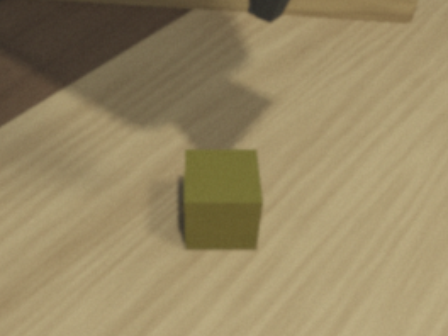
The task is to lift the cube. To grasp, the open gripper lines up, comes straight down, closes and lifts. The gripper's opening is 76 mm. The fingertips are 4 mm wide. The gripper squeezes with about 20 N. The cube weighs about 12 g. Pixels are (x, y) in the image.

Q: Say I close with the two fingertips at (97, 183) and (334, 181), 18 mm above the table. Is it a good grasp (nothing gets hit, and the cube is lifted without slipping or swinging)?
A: Yes.
